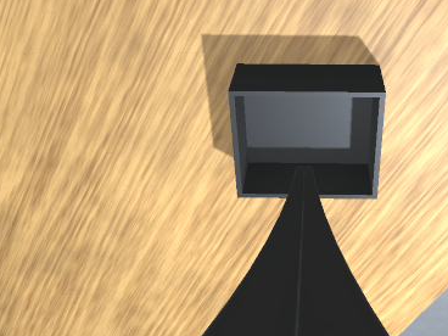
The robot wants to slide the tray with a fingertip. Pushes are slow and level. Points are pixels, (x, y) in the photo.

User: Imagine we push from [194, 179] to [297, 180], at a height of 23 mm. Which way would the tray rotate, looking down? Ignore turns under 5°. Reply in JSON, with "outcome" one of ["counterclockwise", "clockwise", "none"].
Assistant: {"outcome": "counterclockwise"}
